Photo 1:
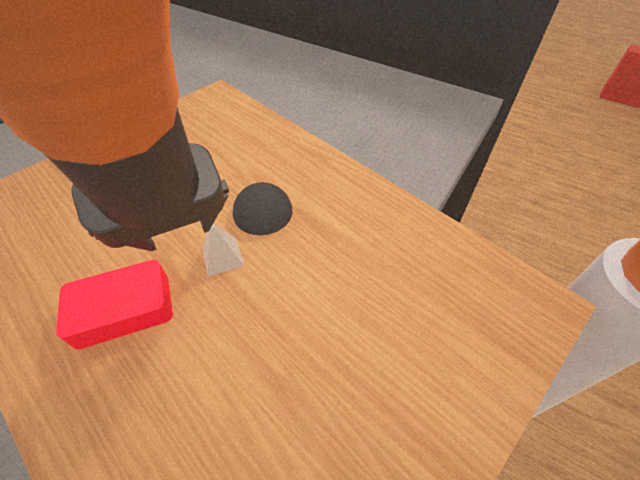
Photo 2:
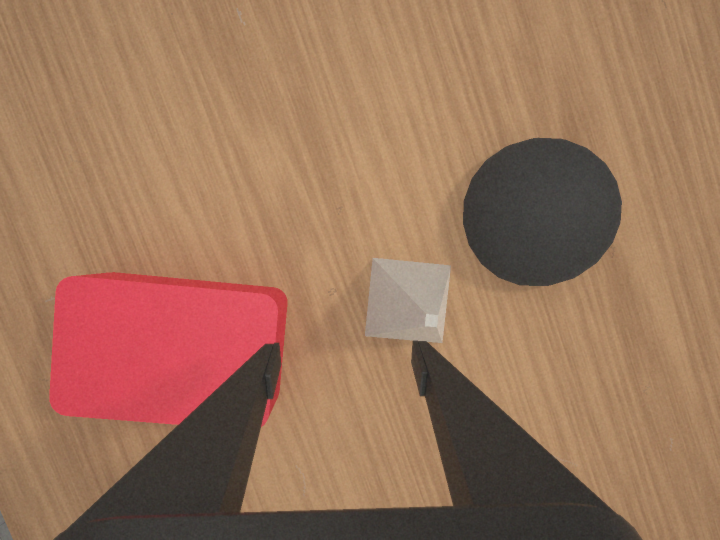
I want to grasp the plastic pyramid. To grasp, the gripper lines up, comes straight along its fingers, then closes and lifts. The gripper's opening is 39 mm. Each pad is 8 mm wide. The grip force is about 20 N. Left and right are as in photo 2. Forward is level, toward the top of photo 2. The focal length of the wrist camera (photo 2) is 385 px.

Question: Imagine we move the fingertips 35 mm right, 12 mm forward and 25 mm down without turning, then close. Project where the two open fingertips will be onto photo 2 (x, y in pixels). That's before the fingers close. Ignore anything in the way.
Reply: (389, 301) and (495, 300)

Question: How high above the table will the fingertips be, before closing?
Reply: 29 mm

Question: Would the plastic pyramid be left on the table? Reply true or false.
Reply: false
